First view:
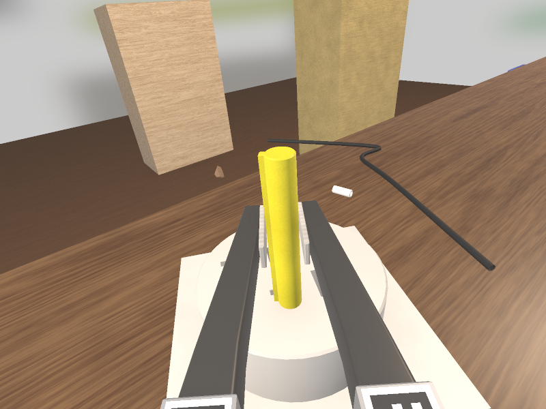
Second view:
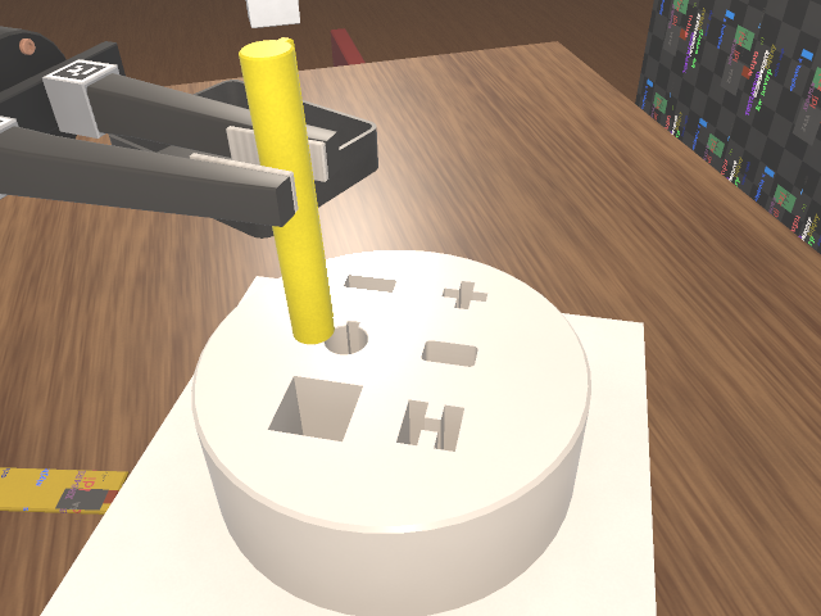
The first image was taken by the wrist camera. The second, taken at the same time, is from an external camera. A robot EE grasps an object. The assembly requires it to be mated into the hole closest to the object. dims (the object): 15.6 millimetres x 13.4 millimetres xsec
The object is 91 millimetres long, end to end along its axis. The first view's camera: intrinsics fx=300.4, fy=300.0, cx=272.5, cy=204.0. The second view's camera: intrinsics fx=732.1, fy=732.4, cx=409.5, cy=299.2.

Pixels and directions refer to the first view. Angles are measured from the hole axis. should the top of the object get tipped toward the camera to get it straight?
no
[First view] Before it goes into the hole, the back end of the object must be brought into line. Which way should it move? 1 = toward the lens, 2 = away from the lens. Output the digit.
2
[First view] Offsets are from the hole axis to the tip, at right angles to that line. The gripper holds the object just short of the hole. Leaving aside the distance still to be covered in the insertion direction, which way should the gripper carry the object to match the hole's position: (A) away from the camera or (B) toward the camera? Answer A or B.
A
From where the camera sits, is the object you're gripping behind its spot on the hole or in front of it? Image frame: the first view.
In front
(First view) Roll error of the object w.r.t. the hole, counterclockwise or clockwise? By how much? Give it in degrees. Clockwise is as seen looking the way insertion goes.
Clockwise, 17.2°
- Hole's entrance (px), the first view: (285,289)
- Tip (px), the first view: (290,299)
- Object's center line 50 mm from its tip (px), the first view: (285,231)
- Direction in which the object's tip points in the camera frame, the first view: [0.08, 0.83, 0.55]
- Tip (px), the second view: (314,331)
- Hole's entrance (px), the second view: (346,339)
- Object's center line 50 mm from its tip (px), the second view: (290,195)
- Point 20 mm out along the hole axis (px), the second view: (341,290)
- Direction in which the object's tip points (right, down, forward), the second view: [0.05, 0.79, 0.62]
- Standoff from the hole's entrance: 2.0 mm
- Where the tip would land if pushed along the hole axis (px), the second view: (314,336)
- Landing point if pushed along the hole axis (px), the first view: (290,302)
